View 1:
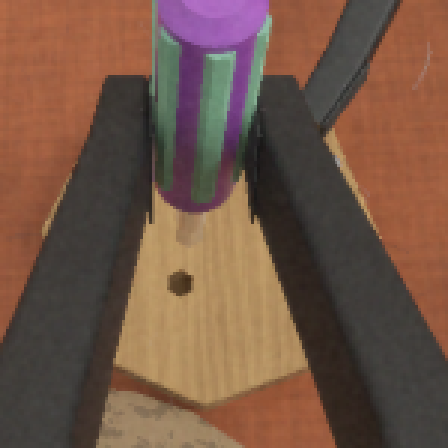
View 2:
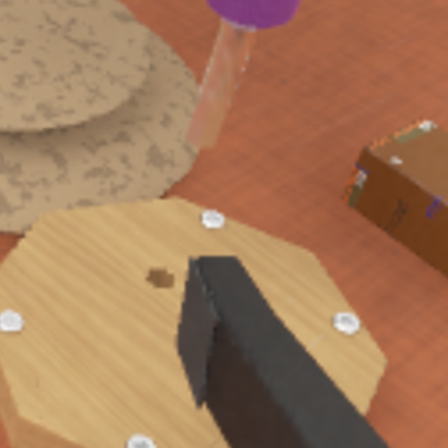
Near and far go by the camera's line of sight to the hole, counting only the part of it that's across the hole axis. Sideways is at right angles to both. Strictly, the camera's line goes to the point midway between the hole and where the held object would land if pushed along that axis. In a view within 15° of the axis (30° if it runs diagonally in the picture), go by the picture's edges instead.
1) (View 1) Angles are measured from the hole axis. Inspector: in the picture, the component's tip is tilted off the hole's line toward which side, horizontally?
Left
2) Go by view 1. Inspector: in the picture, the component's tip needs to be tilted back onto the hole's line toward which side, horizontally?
Right
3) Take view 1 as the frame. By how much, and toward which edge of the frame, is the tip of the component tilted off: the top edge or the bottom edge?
4° toward the bottom edge
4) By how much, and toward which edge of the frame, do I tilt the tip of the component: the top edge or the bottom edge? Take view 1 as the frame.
4° toward the top edge
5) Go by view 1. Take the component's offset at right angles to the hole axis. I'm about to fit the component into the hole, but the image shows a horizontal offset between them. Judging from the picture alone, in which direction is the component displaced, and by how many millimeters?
Right, 2.8 mm.
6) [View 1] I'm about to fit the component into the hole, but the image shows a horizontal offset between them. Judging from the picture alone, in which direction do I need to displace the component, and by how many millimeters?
Left, 2.8 mm.
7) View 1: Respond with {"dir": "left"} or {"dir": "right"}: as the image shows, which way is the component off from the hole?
{"dir": "right"}
